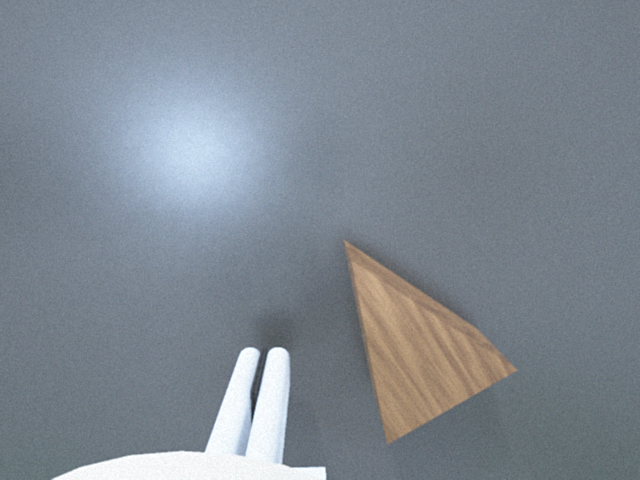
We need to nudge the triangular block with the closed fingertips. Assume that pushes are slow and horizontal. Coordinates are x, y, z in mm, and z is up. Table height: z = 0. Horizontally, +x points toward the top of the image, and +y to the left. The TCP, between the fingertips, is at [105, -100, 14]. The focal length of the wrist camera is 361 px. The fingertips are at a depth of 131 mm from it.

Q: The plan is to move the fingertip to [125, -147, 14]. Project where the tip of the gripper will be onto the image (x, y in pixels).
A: [396, 316]

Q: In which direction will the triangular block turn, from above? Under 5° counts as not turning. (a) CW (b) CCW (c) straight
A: a

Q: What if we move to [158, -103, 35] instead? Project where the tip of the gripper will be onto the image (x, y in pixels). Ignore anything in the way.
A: [259, 239]
